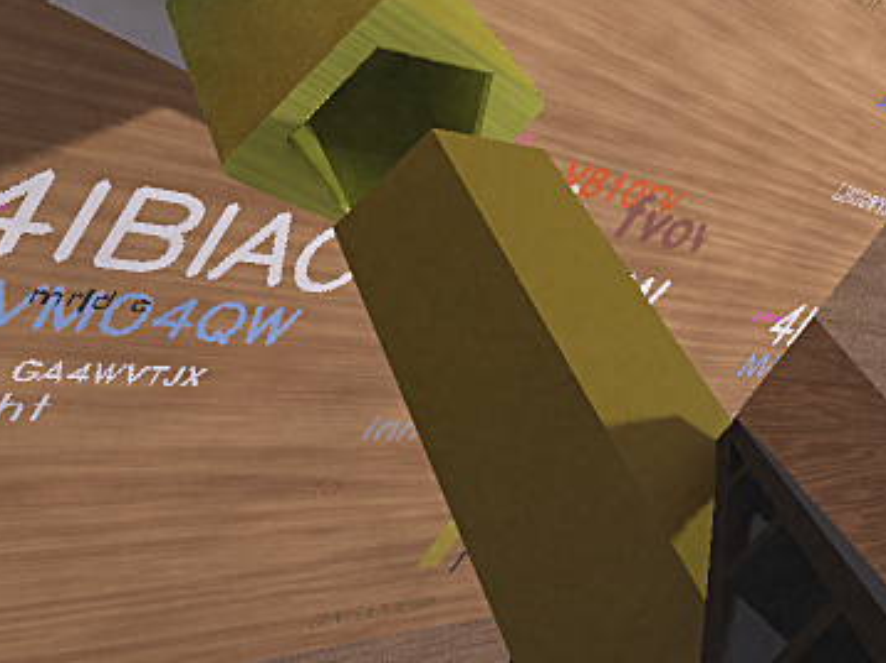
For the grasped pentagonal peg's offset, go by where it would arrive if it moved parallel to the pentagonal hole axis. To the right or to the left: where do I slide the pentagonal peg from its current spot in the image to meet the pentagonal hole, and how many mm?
To the left, 1 mm
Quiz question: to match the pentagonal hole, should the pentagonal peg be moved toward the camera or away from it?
Toward it
